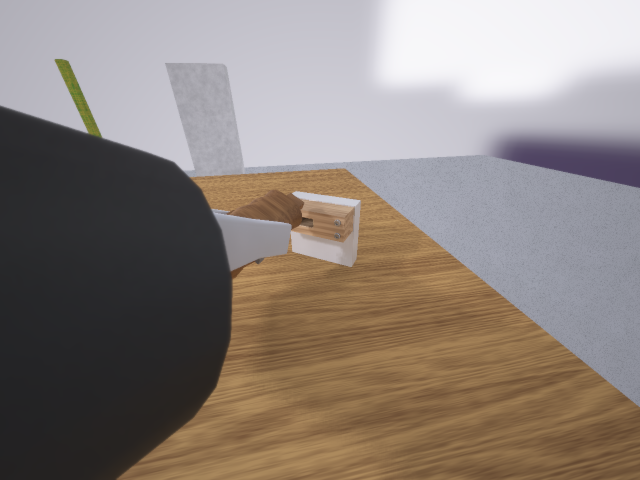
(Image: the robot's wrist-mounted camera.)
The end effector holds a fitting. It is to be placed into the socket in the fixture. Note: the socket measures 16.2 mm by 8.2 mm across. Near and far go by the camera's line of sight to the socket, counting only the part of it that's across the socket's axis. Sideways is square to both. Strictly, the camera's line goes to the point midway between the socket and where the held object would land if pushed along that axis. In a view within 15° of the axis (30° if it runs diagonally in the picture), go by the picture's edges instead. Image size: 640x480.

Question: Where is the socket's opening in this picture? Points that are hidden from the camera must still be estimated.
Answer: [304, 222]

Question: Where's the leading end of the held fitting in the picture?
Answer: [296, 200]

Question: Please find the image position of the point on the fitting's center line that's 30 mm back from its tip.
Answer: [272, 216]

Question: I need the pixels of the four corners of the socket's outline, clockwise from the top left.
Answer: [296, 216], [312, 219], [313, 228], [297, 224]

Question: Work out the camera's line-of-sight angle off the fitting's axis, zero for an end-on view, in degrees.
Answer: 43°

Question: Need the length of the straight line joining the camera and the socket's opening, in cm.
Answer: 20.3 cm

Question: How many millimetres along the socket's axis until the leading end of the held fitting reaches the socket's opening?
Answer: 12.0 mm

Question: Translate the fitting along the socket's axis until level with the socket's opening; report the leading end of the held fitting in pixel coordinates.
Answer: [304, 195]

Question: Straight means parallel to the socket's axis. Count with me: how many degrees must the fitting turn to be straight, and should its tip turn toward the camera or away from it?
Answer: 5 degrees, away from the camera.

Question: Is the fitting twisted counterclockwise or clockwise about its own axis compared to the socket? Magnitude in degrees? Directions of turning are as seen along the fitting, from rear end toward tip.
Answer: clockwise, 26°

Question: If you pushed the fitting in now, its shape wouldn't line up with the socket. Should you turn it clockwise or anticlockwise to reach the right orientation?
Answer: Turn it anticlockwise.

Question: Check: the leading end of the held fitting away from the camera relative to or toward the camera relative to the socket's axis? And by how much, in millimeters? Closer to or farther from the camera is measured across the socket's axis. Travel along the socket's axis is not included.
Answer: toward, 15.4 mm

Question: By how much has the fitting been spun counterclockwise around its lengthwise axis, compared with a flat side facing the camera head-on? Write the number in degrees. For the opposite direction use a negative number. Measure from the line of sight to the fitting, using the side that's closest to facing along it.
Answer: 29

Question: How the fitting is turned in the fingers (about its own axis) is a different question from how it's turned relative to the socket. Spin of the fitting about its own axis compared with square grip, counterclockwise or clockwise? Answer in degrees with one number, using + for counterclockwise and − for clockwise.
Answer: -26

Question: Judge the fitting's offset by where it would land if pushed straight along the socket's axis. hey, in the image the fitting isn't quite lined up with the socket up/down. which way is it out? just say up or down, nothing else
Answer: up
